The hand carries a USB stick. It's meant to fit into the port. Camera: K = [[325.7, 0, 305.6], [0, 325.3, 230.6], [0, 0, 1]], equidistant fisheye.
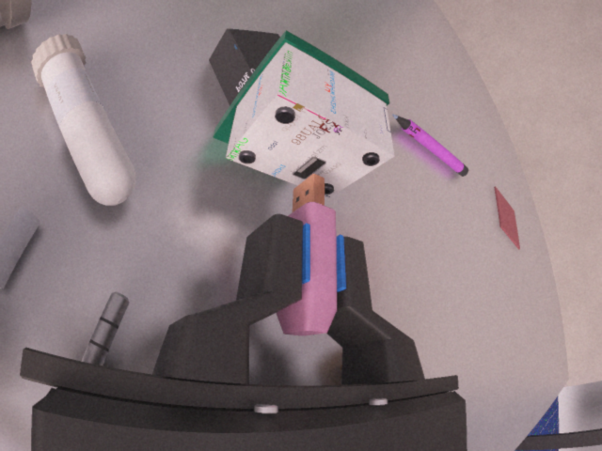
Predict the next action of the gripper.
It's lined up and straight, so guide it straight in.
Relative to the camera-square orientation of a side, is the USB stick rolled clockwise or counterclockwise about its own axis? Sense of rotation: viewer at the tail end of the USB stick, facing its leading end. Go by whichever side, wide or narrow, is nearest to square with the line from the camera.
clockwise
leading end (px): (308, 183)
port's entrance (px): (309, 168)
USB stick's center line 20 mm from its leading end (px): (307, 239)
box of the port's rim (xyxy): [292, 156, 326, 179]
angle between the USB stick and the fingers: 3°
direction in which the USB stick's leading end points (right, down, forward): [0.03, -0.91, 0.42]
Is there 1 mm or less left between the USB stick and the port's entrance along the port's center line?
no
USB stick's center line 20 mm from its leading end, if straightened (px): (306, 239)
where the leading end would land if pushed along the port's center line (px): (309, 168)
